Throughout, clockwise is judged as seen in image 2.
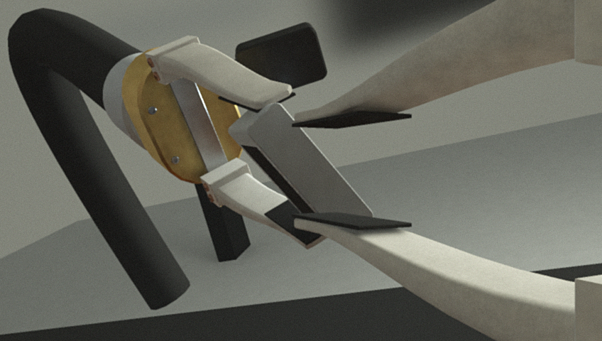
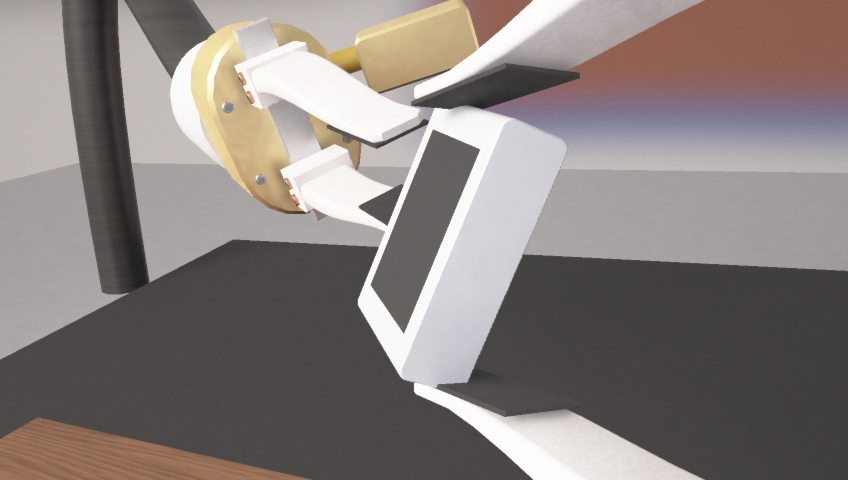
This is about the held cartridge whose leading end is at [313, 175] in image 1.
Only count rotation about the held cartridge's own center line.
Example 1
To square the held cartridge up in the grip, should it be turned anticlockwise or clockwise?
anticlockwise
